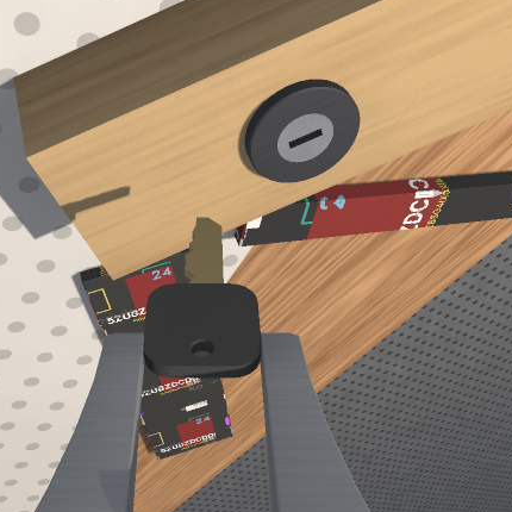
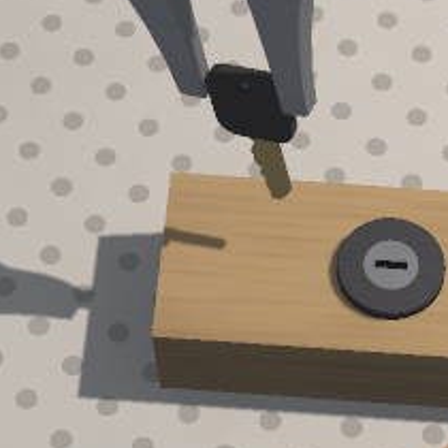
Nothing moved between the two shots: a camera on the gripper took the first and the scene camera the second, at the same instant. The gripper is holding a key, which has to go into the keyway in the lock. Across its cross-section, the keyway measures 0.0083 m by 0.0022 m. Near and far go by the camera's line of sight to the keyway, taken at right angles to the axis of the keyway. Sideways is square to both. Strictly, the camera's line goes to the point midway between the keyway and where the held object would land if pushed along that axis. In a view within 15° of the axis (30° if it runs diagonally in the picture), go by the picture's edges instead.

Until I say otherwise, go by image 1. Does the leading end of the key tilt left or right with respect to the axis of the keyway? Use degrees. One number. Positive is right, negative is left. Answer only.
11
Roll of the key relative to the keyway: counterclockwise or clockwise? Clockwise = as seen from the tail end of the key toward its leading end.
Clockwise
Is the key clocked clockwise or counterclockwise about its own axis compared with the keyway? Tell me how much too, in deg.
19° clockwise
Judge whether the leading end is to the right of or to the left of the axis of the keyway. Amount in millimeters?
29 mm left
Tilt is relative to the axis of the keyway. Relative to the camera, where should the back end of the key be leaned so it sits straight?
Away from the camera
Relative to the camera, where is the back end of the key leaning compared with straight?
Toward the camera
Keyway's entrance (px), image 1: x=305, y=138
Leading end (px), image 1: x=202, y=221
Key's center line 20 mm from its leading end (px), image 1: x=202, y=284
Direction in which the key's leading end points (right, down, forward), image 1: [0.00, -0.64, 0.77]
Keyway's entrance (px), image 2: x=391, y=264
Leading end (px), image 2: x=278, y=196
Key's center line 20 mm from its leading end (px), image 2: x=261, y=138
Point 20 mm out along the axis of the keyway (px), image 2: x=395, y=226
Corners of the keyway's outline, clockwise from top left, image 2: x=375, y=259, x=407, y=262, x=407, y=269, x=374, y=267
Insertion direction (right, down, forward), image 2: [-0.01, 0.38, 0.93]
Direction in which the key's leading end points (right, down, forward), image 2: [0.18, 0.56, 0.81]
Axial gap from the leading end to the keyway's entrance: 18 mm
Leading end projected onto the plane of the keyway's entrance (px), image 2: x=278, y=231
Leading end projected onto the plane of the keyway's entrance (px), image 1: x=181, y=167
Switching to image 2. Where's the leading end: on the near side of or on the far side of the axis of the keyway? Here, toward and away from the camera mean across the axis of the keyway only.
Far side
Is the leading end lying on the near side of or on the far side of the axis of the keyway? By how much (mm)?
8 mm to the far side
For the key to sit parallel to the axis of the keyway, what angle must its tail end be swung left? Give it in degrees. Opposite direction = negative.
-12
